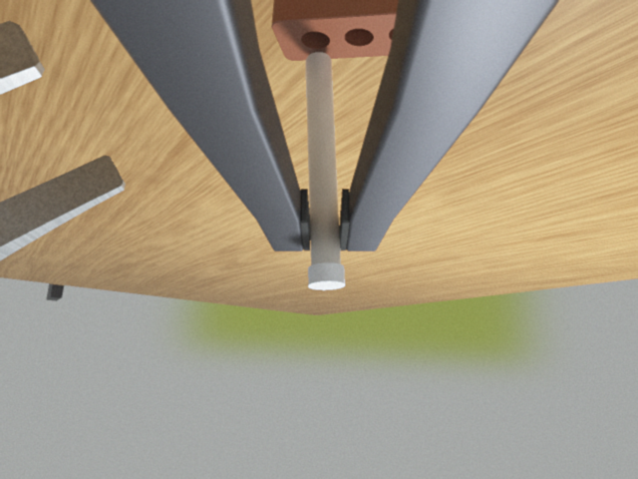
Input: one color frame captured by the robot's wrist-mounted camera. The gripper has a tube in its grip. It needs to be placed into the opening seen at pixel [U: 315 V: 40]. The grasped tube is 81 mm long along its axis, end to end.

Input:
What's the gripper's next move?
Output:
Tilt the tube's tail end 5° left and 4° away from the camera, pivoting on its tip. Move the tube 1.4 mm left and 7.0 mm toward the camera. Then push it straight in.
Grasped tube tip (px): (318, 59)
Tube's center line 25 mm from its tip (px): (320, 123)
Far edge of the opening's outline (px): (315, 48)
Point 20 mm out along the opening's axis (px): (312, 93)
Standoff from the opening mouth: 2.9 mm
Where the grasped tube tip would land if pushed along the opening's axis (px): (318, 52)
